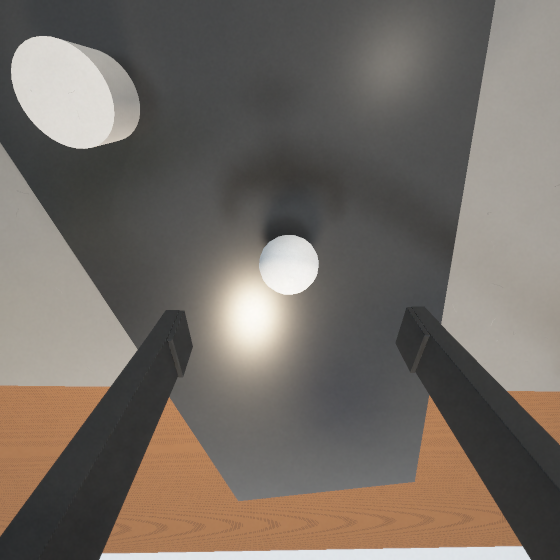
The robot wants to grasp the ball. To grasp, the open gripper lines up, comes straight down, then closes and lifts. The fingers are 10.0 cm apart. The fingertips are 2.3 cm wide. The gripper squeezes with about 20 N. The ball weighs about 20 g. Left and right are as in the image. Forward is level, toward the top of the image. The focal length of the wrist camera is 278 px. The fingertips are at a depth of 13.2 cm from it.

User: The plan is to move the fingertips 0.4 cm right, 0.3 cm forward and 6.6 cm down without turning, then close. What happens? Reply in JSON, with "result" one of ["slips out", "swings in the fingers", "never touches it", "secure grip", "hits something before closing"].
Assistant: {"result": "secure grip"}

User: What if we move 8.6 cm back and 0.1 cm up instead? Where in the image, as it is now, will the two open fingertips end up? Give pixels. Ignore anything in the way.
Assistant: (212, 430) and (369, 426)

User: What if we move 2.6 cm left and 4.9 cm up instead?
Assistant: (70, 435) and (380, 428)

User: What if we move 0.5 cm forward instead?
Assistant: (185, 321) and (402, 318)

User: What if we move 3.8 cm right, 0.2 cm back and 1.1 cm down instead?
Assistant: (269, 315) and (463, 312)
